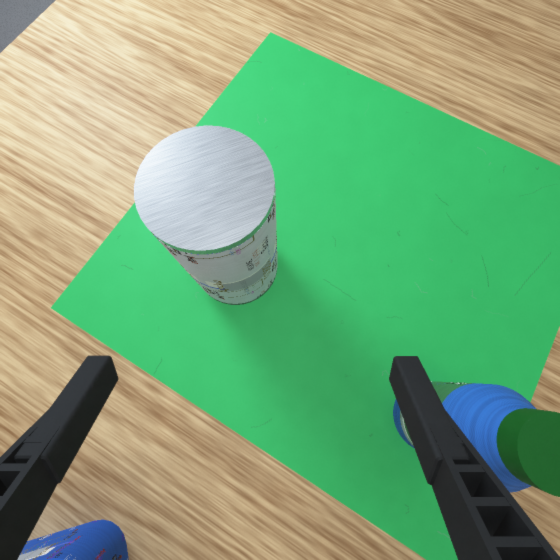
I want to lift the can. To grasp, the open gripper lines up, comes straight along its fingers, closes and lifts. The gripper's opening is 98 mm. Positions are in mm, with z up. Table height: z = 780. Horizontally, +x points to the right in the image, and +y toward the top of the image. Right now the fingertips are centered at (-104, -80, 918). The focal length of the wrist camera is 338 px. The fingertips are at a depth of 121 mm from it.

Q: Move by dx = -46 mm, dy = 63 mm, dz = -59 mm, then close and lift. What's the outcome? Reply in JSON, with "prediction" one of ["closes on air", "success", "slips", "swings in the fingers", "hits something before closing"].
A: {"prediction": "slips"}
